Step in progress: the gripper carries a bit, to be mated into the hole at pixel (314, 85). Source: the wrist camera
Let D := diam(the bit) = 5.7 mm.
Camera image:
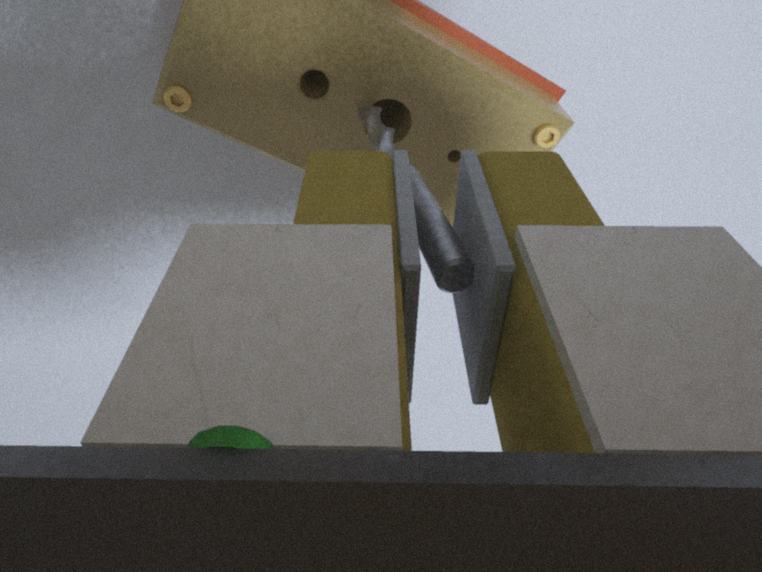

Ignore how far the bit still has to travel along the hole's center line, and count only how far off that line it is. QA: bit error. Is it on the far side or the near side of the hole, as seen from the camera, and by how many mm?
Far side, 5 mm
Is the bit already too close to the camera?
No
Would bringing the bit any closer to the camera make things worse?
No
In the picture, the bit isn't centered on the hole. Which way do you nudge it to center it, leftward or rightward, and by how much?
Leftward, 13 mm
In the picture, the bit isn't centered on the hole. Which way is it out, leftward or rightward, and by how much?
Rightward, 13 mm
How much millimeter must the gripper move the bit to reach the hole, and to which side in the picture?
13 mm to the left
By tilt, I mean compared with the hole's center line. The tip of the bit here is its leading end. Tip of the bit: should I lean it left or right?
Right.
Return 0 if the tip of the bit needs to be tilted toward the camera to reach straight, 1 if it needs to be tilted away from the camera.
0
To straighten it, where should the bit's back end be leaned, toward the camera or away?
It should be leaned away from the camera.
